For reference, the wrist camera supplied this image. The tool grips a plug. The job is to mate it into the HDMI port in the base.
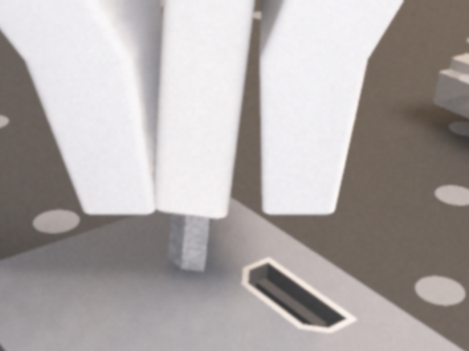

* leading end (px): (190, 241)
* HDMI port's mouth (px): (290, 296)
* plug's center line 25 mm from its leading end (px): (209, 41)
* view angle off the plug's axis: 59°
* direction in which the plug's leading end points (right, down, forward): [-0.15, 0.80, 0.58]
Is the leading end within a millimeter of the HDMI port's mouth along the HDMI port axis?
yes
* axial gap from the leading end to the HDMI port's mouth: 0.5 mm
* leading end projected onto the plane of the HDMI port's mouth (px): (190, 244)
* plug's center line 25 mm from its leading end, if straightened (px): (183, 41)
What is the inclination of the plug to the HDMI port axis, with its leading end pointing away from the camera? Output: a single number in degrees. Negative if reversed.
-1
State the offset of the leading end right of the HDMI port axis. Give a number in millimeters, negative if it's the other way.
-12.3
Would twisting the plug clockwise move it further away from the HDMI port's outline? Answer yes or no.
Yes
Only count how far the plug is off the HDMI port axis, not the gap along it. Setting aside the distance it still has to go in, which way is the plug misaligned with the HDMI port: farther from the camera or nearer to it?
Farther
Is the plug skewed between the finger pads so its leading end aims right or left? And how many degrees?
left, 9°
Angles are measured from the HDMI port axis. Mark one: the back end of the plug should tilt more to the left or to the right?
left
